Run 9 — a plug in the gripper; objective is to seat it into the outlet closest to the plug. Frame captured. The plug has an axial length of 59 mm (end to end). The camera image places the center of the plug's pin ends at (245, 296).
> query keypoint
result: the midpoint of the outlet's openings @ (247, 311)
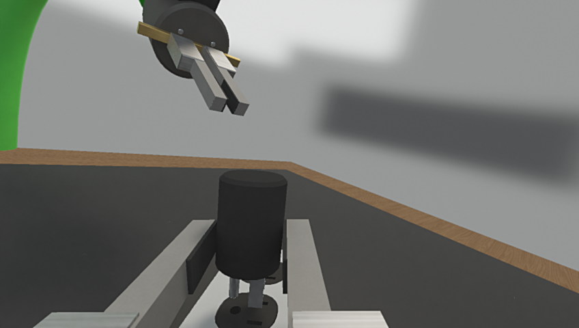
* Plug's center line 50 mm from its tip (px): (253, 194)
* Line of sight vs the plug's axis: 52.7°
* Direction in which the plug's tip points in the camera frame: [-0.09, 0.98, 0.15]
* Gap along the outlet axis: 7 mm
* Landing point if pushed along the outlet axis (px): (246, 310)
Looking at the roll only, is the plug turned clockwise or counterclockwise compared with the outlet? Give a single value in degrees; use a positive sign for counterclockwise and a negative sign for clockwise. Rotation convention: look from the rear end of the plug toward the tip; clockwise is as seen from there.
8.1
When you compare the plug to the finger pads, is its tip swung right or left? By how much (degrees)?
Left, 5.3°
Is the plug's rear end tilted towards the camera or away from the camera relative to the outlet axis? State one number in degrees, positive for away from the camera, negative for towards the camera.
-1.3
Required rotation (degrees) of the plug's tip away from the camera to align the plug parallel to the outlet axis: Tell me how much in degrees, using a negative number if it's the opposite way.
-1.3
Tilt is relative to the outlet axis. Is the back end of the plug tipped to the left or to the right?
right
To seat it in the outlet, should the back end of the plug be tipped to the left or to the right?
left
